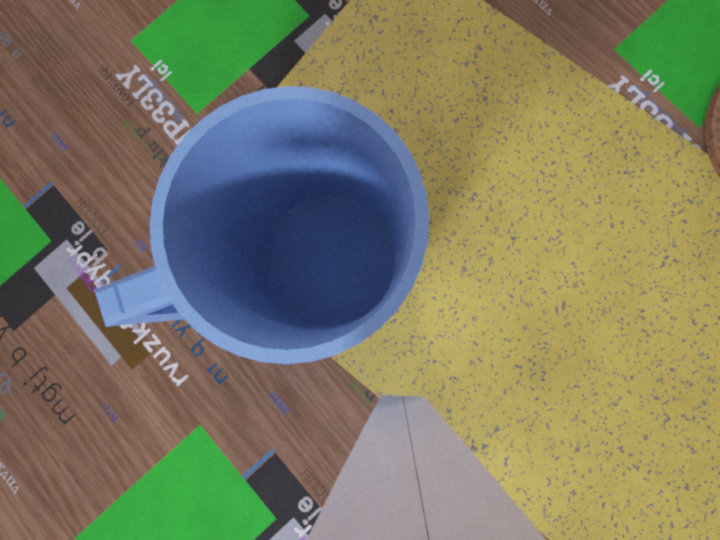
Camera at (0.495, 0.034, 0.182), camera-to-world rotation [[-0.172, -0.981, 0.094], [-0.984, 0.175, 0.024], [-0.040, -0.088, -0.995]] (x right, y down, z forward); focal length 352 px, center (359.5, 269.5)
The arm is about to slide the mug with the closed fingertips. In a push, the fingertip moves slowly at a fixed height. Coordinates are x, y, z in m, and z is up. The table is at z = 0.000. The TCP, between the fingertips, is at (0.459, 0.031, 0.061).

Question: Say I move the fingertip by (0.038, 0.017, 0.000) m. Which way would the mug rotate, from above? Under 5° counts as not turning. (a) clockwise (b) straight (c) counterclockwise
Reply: b
